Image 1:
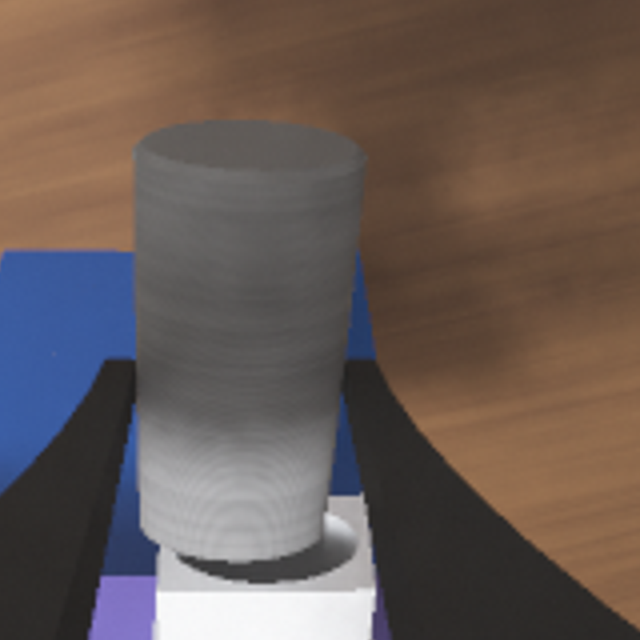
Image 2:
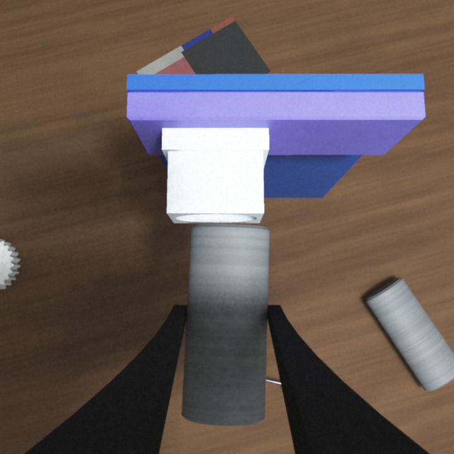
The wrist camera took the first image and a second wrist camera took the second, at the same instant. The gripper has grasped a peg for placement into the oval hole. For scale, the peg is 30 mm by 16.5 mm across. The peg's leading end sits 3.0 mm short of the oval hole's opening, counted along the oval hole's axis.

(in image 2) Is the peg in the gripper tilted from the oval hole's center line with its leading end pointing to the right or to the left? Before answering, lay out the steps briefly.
Leading end at [230, 226]
50 mm back along its center line: [225, 362]
If it were straight, that would be at [230, 363]
The difference has a component of 5.1 px to the left
At about 2.76 px/mm, that's 5.1 / 2.76 = 1.8 mm
Its tail end leans asin(1.8 / 50) = 2° that way, so its leading end points to the right
Final answer: right

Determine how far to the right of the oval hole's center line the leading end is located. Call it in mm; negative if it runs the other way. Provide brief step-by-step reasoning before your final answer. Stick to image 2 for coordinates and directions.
Leading end at [230, 226], oval hole at [216, 218]
Gap along the axis ≈ 3.0 mm
Pushed straight in, it lands at [230, 218]
Its miss has a component of 14.1 px to the right
Scale that way ≈ 2.63 px/mm
Offset = 14.1 / 2.63 = 5.4 mm
Final answer: 5.4
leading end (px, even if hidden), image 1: [232, 528]
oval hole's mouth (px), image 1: [265, 542]
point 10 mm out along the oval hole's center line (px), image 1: [266, 502]
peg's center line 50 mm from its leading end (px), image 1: [244, 274]
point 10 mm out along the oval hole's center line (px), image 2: [216, 244]
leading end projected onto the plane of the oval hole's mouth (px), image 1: [232, 540]
